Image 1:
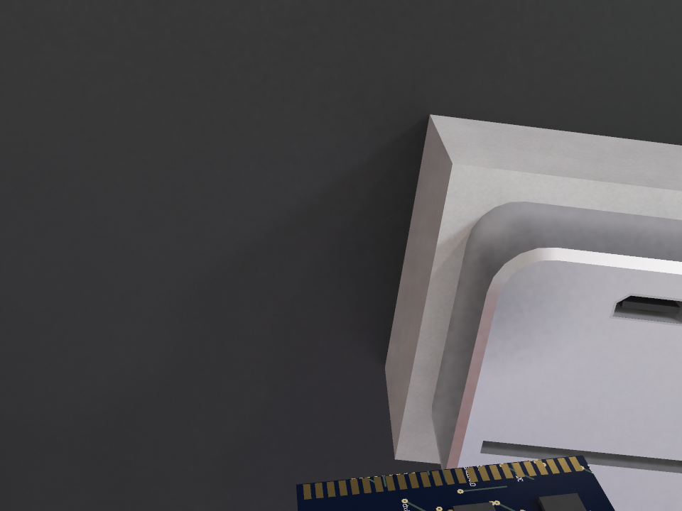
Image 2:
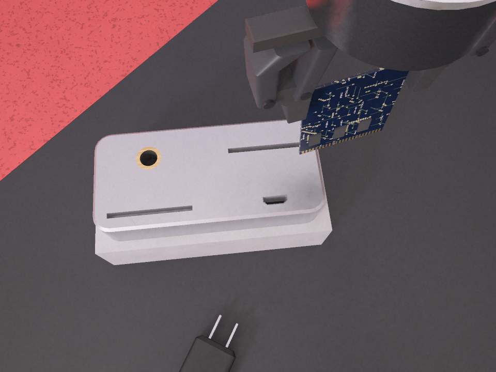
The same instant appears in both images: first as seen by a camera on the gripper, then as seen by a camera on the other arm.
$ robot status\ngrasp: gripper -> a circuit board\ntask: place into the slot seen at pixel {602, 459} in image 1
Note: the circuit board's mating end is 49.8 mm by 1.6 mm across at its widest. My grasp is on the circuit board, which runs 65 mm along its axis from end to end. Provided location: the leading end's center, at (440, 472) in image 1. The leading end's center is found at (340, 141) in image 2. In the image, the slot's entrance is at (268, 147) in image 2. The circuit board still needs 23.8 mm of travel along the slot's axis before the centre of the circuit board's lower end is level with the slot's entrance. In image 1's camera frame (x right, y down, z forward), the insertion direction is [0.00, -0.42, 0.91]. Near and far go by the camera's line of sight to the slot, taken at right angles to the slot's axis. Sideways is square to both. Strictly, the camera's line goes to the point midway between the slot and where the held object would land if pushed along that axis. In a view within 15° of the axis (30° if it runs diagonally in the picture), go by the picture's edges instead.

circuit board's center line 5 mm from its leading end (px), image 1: (447, 492)
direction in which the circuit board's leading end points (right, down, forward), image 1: [-0.09, -0.42, 0.90]
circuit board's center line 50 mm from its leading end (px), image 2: (353, 94)
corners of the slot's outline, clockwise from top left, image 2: (227, 148), (307, 141), (308, 146), (228, 153)
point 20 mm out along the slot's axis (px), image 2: (269, 132)
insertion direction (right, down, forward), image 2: [-0.01, 0.35, 0.94]
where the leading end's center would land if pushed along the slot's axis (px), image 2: (332, 158)
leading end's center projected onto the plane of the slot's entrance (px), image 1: (425, 393)
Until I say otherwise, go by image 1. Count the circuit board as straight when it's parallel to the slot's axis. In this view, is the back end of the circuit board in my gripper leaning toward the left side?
No
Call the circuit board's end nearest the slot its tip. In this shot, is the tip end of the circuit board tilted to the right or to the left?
It's tilted to the left.
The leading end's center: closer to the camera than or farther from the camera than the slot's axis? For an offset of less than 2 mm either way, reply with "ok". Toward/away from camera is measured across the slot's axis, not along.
closer
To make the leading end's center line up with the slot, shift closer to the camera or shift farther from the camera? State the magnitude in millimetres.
farther, 28.9 mm
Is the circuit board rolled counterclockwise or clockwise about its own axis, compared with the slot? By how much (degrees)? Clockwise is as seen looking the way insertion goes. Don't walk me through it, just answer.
counterclockwise, 10°
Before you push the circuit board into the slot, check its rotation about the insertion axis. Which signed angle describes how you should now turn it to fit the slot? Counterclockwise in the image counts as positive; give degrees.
-10°
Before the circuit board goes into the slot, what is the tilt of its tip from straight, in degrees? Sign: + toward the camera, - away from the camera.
+2°
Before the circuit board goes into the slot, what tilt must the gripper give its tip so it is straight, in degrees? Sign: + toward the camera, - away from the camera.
-2°
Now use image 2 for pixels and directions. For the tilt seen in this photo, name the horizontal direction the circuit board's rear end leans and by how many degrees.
Left, 5°
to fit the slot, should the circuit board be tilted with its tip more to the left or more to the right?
left
